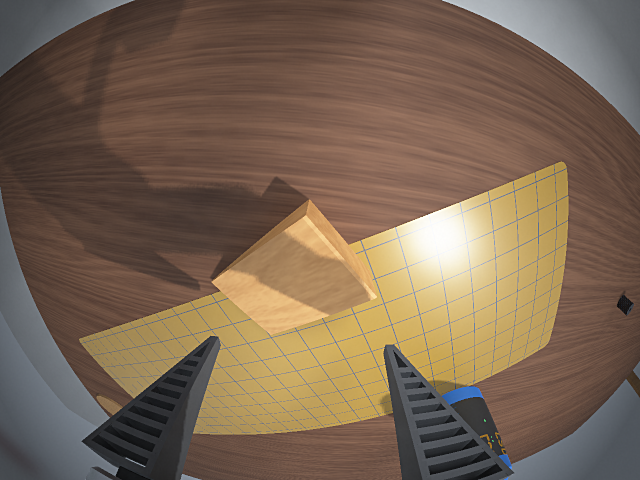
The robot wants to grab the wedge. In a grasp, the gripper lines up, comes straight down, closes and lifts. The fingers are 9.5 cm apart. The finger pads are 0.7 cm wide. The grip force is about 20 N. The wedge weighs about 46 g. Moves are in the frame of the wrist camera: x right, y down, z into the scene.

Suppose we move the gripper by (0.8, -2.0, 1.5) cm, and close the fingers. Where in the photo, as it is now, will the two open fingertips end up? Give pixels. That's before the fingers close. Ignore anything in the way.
(238, 302) and (393, 307)

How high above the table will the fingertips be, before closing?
1.4 cm

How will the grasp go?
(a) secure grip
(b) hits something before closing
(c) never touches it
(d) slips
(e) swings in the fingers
d

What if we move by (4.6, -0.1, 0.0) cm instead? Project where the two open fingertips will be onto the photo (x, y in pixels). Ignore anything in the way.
(298, 344) and (455, 339)

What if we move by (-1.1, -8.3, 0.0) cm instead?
(198, 197) and (368, 200)

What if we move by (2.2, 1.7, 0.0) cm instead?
(258, 370) and (417, 370)

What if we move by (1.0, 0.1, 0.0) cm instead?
(235, 344) and (400, 349)

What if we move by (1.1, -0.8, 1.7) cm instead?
(243, 320) and (394, 325)

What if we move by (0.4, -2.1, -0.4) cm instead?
(220, 308) and (395, 315)

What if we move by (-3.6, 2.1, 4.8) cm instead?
(202, 339) and (320, 350)
